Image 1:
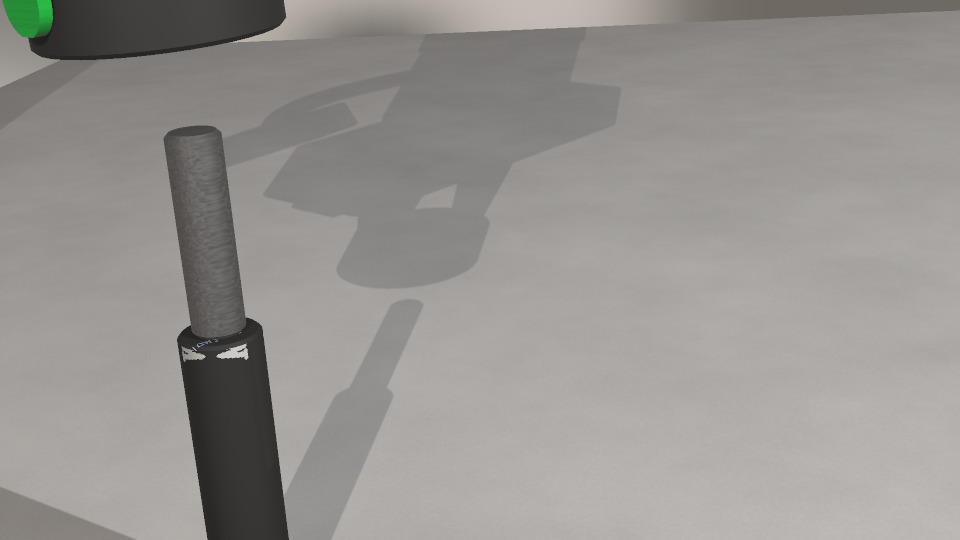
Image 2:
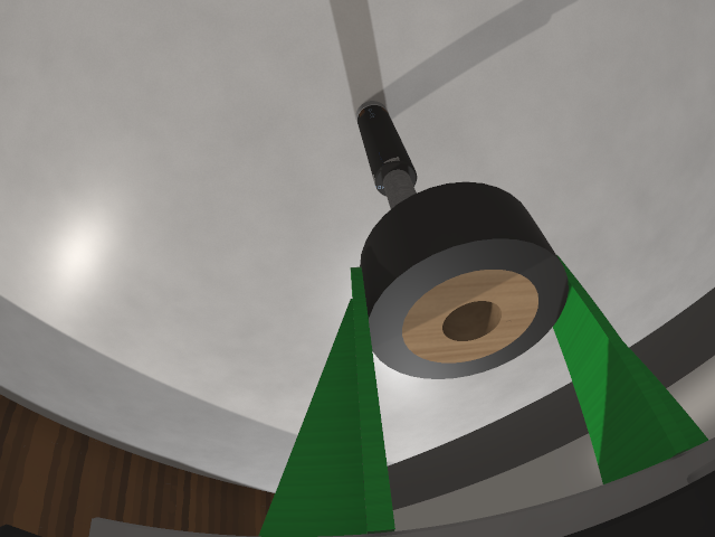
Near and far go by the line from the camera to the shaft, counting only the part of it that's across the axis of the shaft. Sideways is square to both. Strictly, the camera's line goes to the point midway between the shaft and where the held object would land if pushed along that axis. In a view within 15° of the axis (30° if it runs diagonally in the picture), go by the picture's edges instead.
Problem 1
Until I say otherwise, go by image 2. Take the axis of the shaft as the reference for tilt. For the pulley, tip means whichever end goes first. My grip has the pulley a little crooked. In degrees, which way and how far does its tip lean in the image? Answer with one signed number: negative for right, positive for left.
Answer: -2°

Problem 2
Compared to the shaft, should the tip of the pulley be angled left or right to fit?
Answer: Left.

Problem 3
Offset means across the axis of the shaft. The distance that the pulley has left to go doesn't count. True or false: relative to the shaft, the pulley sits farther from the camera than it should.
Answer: False

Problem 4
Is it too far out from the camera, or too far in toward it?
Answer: Too far in toward the camera, 7.7 mm.

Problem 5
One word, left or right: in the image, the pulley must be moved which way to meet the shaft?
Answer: left

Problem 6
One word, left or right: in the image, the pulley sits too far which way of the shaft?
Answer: right

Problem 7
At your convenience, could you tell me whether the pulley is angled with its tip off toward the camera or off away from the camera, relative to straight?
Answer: Away
